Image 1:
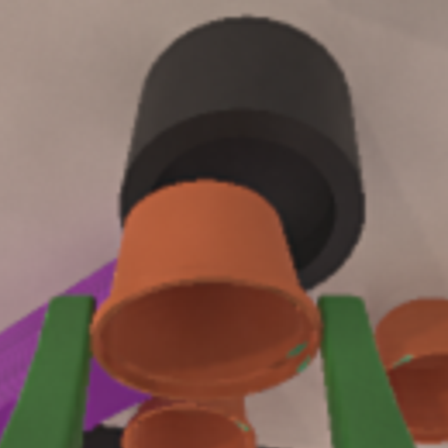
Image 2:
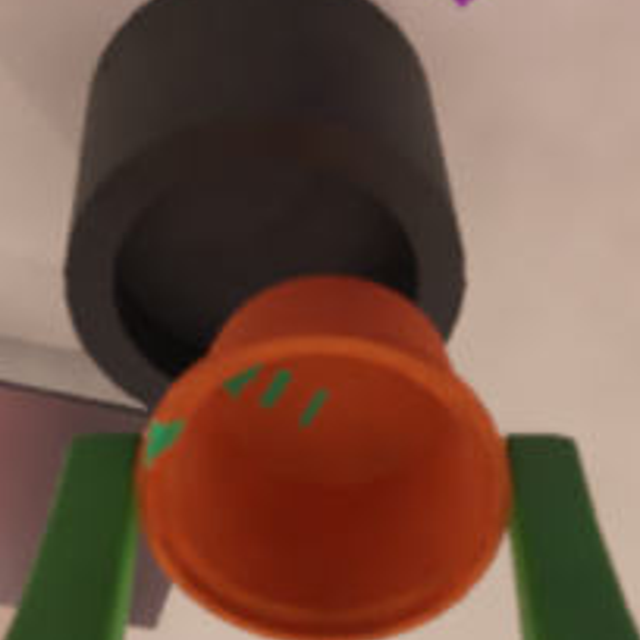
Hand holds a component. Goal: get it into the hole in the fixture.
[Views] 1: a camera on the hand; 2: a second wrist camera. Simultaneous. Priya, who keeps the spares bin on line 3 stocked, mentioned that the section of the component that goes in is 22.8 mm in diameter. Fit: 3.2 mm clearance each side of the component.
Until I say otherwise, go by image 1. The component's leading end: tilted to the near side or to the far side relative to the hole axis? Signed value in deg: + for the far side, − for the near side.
-11.4
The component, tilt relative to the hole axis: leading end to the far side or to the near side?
Near side
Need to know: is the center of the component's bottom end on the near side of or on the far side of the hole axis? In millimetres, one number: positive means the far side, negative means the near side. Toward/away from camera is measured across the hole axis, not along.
-3.7
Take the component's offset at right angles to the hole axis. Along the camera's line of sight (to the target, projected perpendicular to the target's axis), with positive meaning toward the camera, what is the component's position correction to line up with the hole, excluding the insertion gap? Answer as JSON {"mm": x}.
{"mm": -3.7}
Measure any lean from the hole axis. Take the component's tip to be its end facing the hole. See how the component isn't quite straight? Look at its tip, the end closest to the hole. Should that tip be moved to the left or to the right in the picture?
Right
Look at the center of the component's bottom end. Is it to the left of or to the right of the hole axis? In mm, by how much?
Left, 5.6 mm
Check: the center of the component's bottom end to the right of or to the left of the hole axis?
Left
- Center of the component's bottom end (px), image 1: (202, 235)
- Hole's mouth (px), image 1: (241, 217)
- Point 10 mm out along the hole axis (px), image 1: (239, 259)
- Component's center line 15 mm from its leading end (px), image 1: (206, 321)
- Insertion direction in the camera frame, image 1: [0.05, -0.69, 0.72]
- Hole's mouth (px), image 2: (266, 292)
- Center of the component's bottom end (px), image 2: (329, 387)
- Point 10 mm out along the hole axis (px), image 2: (269, 360)
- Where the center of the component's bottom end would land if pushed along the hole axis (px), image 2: (324, 322)
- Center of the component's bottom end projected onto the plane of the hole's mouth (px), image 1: (205, 196)
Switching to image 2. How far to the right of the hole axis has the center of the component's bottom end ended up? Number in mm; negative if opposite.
+5.4
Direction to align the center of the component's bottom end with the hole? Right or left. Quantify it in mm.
Left, 5.4 mm
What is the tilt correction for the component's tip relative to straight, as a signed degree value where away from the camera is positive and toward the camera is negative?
-11.7°
